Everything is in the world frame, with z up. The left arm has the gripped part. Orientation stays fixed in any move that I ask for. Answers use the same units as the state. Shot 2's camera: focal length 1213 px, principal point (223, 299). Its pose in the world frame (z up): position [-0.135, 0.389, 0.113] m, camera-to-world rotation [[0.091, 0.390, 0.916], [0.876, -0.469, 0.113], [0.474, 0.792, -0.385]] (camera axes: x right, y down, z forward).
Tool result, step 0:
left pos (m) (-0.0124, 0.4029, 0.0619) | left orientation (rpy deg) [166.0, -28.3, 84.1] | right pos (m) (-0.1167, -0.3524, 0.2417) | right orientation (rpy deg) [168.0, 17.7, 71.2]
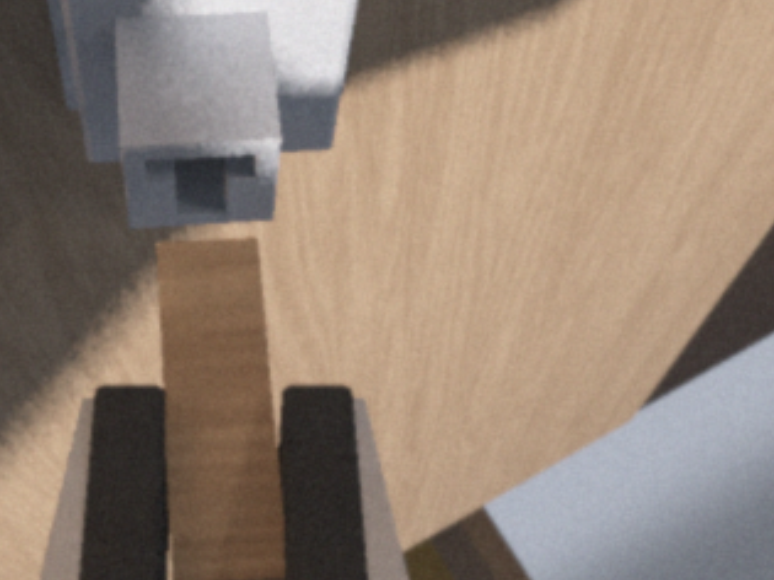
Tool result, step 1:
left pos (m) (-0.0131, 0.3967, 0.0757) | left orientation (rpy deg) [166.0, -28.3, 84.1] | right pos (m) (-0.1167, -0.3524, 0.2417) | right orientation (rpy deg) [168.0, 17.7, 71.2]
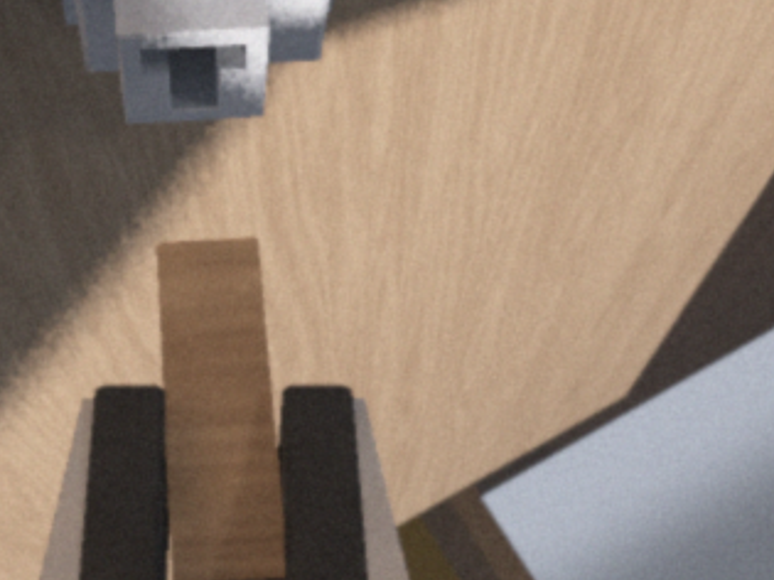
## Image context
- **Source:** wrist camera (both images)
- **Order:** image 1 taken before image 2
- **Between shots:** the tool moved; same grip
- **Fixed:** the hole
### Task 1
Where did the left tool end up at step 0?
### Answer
(-0.0124, 0.4029, 0.0619)

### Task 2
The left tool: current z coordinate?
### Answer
0.0757

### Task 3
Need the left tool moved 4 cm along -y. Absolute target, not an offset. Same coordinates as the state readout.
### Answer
(-0.0131, 0.3567, 0.0757)
